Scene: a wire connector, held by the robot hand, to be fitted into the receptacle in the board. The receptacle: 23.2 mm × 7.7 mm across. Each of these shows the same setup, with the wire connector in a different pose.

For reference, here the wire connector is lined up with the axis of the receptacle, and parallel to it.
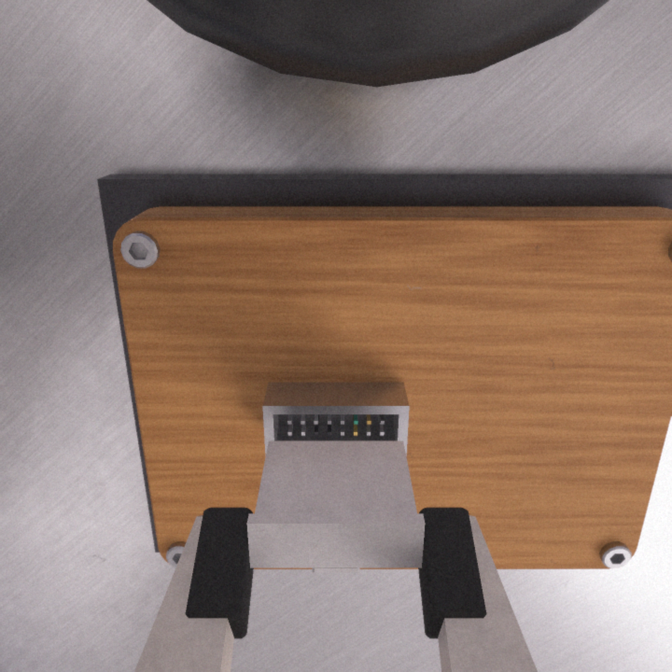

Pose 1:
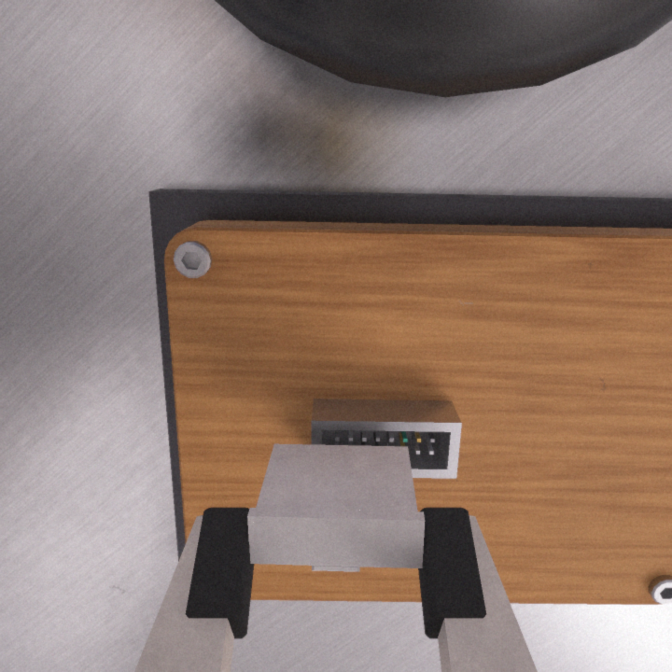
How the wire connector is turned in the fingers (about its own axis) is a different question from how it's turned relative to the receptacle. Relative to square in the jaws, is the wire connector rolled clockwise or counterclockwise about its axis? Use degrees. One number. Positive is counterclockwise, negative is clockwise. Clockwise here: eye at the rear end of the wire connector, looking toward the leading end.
0

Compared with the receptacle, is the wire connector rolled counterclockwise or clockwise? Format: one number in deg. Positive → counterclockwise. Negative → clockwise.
1

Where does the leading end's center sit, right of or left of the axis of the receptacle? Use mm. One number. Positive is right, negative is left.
-8.1

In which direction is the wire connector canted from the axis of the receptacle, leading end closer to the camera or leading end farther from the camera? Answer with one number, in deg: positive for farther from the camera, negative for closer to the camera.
0

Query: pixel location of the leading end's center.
(340, 463)

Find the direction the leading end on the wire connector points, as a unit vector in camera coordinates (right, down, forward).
[0.04, -0.32, 0.95]

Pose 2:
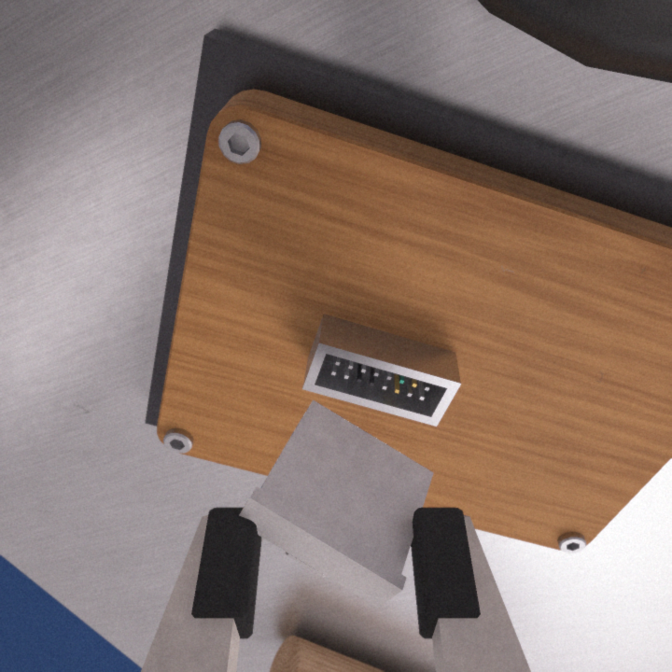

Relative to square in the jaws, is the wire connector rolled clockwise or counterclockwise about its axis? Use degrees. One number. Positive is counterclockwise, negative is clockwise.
-23

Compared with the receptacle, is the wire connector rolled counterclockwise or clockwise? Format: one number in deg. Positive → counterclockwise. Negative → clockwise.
-7

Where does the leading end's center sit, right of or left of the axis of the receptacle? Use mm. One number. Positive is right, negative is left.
-2.5

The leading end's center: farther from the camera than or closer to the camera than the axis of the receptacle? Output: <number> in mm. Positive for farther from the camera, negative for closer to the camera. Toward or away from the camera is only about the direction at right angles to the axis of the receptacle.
2.2

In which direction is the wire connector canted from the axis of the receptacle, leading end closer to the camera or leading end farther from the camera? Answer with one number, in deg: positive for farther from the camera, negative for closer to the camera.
-3

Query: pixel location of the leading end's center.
(364, 446)

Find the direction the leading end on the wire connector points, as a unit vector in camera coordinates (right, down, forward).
[0.36, -0.59, 0.72]

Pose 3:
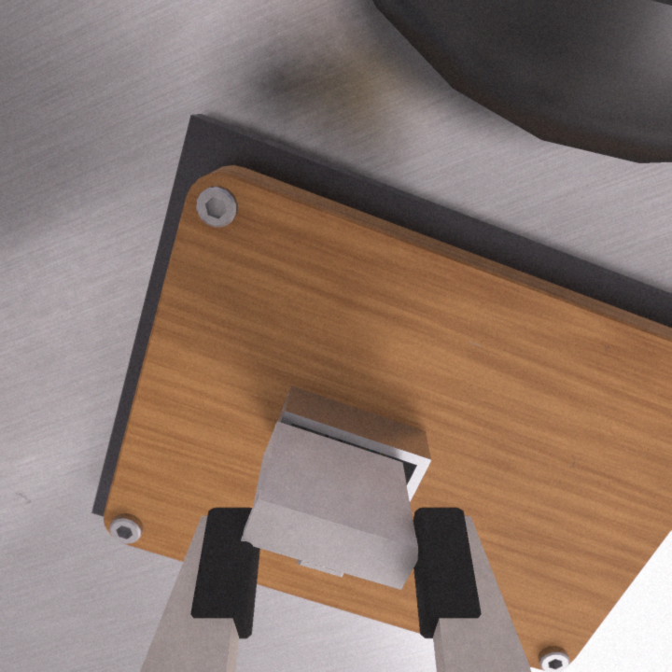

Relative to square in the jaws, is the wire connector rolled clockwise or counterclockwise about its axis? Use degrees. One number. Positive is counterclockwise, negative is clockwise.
-21

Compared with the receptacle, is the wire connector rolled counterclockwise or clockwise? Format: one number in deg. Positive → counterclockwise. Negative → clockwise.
-1

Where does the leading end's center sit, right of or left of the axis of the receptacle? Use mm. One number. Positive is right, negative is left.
-2.6

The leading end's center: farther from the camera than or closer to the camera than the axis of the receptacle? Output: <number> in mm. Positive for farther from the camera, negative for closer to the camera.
-0.9

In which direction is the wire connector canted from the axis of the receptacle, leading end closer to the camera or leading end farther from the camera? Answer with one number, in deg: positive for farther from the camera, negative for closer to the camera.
-1

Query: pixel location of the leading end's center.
(333, 458)

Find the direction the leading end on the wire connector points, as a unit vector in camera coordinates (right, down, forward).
[0.00, -0.39, 0.92]
